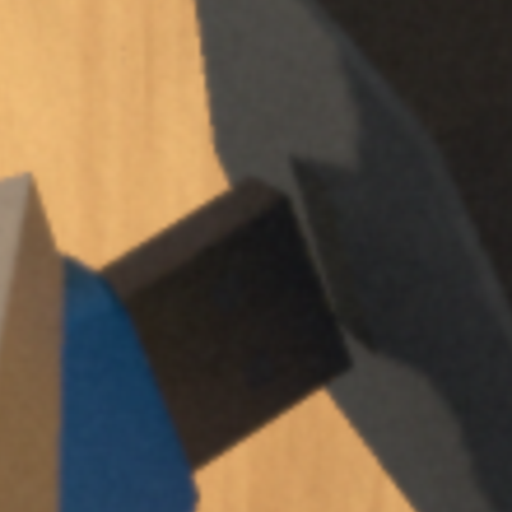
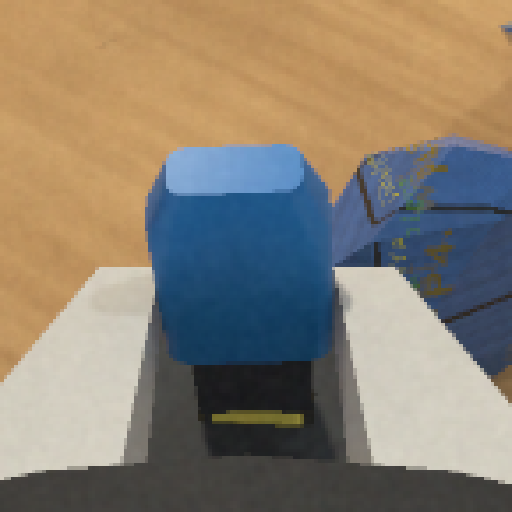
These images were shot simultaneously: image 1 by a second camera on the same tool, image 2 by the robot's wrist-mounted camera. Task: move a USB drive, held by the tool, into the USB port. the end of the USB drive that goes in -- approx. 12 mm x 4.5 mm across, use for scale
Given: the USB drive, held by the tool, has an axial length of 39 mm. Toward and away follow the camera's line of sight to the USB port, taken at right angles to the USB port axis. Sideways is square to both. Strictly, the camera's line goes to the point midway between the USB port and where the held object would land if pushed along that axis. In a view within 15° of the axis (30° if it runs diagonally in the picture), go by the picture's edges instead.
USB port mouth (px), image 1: [332, 254]
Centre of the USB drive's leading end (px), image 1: [304, 269]
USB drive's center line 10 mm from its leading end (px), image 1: [162, 360]
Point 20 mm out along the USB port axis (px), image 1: [26, 414]
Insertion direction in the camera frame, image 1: [0.86, -0.37, 0.34]
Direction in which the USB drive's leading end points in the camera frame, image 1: [0.81, -0.42, 0.41]
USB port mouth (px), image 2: [256, 405]
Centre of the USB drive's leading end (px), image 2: [256, 394]
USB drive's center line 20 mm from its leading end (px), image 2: [245, 288]
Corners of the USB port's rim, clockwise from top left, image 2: [201, 385], [315, 389], [314, 426], [197, 421]
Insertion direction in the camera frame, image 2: [0.01, 0.70, 0.71]
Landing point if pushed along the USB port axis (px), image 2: [256, 404]
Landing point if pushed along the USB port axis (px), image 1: [331, 255]

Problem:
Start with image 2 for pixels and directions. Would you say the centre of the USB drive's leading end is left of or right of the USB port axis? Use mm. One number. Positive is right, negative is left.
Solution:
0

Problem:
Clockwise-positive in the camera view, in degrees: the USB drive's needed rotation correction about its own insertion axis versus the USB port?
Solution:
3°

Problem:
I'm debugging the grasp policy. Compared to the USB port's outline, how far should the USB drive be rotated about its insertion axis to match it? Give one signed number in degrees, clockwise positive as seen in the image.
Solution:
3°

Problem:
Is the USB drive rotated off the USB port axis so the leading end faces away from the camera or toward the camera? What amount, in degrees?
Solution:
5 deg away

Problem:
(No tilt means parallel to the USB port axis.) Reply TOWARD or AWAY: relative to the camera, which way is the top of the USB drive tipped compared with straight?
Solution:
TOWARD

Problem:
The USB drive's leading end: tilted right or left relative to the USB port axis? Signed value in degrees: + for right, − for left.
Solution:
+3

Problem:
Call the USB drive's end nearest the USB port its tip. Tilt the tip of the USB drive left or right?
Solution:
Left

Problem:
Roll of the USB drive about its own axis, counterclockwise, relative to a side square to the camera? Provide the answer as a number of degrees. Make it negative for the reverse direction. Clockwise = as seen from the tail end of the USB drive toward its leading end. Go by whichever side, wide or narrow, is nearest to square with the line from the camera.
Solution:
-5
